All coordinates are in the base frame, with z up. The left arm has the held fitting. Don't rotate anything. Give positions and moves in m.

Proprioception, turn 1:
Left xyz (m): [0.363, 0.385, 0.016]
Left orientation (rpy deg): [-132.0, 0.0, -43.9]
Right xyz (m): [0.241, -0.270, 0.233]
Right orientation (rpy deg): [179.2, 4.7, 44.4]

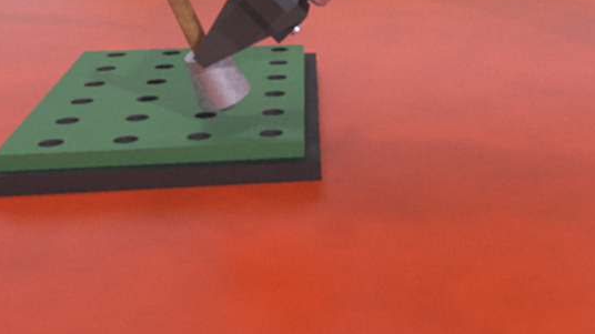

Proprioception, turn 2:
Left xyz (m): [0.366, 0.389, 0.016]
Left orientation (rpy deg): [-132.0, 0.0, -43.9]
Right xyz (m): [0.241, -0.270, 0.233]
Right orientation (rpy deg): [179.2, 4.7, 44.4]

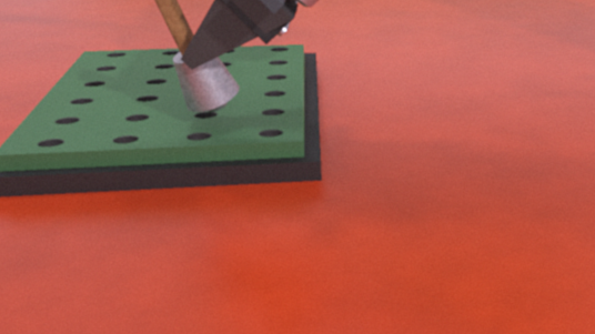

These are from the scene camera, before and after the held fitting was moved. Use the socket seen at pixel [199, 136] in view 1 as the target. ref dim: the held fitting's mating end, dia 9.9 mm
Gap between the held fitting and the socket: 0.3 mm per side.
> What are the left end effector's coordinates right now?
[0.366, 0.389, 0.016]
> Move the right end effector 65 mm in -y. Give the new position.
[0.241, -0.335, 0.233]
